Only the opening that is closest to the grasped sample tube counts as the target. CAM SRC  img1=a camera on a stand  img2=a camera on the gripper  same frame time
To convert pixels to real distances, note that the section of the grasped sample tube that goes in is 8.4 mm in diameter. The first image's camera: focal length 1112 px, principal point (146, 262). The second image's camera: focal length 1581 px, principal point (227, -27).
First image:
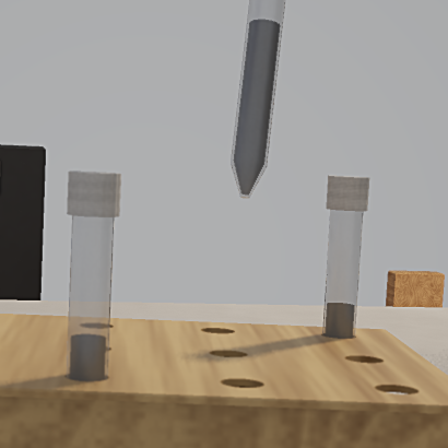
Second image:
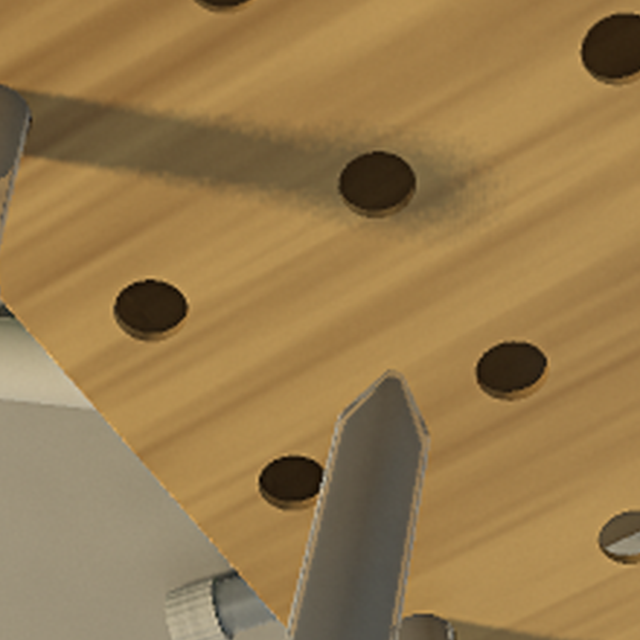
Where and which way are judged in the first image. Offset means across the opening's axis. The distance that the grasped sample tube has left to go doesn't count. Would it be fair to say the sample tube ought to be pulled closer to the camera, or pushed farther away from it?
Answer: pulled
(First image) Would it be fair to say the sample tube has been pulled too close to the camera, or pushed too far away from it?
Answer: pushed
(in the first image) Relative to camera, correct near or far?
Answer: Near
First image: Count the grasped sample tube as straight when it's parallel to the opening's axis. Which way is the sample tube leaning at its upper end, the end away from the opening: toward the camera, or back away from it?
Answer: Back away from it
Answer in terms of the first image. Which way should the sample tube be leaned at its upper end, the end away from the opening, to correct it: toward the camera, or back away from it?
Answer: Toward the camera
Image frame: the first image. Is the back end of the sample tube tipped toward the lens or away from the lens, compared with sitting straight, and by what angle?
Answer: Away from the lens, 13°
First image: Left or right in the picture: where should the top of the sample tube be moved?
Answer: Left
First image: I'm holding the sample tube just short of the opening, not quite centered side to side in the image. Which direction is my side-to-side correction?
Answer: Leftward.
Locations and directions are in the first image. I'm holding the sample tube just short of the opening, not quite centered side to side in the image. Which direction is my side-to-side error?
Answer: Rightward.
